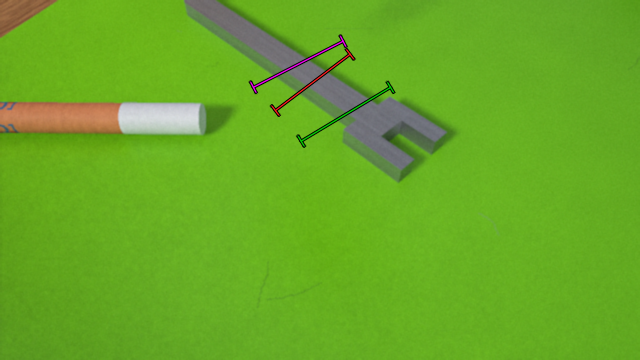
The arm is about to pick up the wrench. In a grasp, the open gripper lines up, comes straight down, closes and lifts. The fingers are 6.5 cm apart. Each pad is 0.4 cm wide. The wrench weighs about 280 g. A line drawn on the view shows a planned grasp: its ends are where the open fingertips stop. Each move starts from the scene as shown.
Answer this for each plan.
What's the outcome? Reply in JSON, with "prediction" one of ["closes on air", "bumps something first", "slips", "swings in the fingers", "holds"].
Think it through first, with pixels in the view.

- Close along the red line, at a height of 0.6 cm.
Open fingertips: [275, 110] and [350, 54]
Way in: clear.
The fingers overlap it by 0.3 cm from their tips.
Width at the pads: 1.6 cm
Once gripped, the pads press on it about 5° from head-on.
Weight: about 280 g
Center of mass: [300, 74], 1.1 cm horizontally from the middle of where it's gripped
The pads can hold that.
Answer: {"prediction": "holds"}

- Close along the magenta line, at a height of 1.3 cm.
Open fingertips: [253, 87] and [343, 41]
Way in: clear.
Between the pads: nothing. They close 0.3 cm short of it.
Answer: {"prediction": "closes on air"}
